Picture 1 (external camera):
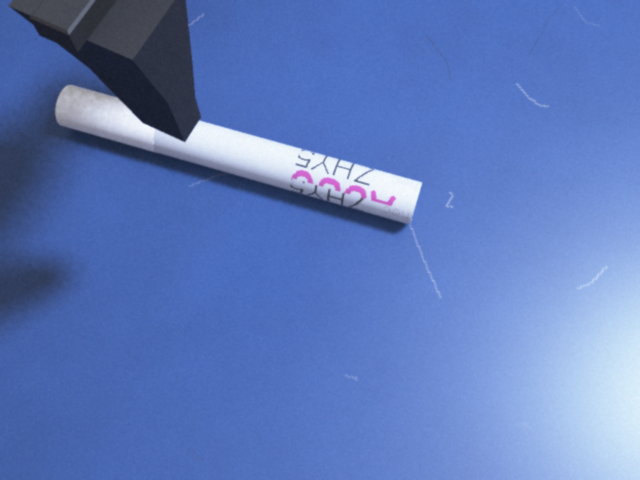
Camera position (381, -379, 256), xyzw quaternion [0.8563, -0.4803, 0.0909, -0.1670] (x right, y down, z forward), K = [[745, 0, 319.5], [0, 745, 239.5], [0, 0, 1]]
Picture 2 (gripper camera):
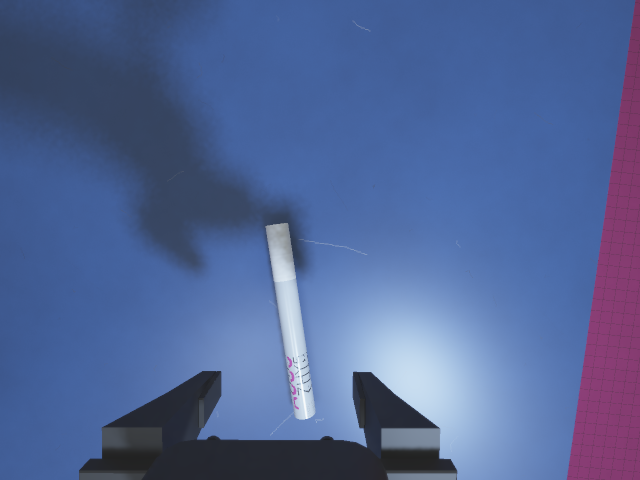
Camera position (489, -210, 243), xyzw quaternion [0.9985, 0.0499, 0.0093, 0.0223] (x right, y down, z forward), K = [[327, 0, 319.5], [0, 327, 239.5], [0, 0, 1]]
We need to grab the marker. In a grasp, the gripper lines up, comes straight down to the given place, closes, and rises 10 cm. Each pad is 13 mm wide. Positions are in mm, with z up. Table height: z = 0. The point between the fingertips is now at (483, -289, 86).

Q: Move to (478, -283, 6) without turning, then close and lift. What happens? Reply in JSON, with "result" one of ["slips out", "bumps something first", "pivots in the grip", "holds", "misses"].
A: {"result": "holds"}

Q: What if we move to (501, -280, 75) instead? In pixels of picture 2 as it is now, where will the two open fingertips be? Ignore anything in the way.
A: (262, 359) and (384, 360)

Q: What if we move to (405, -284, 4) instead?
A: (146, 313) and (234, 314)

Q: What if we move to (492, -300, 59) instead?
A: (247, 381) and (359, 381)

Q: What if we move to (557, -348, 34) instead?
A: (348, 442) and (444, 443)

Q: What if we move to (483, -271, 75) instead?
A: (230, 340) and (353, 341)

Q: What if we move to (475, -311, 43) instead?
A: (225, 383) and (327, 383)

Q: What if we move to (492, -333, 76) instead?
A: (235, 458) and (357, 458)

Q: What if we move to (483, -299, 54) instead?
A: (235, 374) and (344, 375)
